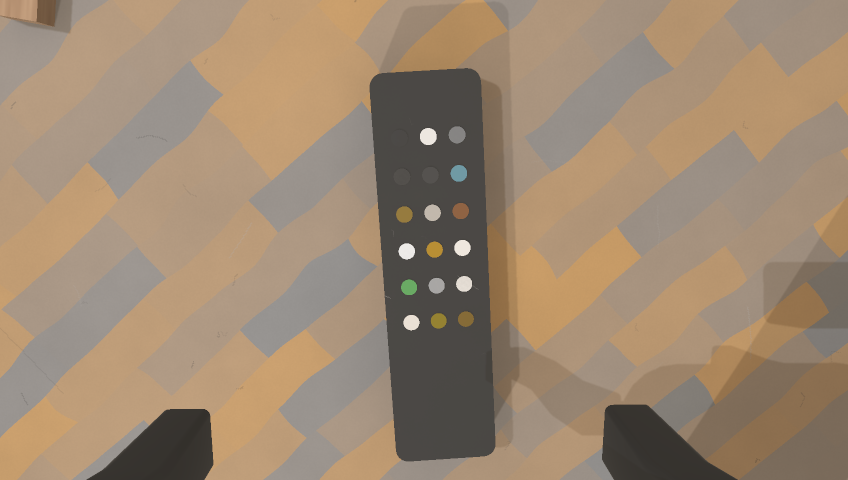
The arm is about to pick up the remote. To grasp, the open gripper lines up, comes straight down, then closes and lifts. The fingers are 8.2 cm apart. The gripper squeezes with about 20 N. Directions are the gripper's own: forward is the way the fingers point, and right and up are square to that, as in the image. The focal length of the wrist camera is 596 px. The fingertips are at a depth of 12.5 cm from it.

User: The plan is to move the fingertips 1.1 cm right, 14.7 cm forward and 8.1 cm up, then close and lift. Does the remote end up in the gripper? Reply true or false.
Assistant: true

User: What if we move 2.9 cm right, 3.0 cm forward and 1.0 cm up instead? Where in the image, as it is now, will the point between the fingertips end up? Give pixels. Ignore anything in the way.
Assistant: (521, 339)

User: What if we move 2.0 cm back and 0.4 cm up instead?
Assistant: (409, 475)

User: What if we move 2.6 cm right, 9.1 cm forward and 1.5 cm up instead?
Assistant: (482, 269)

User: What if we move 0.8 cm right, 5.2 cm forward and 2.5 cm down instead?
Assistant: (435, 424)

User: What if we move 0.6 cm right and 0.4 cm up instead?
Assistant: (437, 420)

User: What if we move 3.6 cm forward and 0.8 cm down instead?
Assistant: (409, 398)

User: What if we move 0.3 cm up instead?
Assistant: (409, 423)
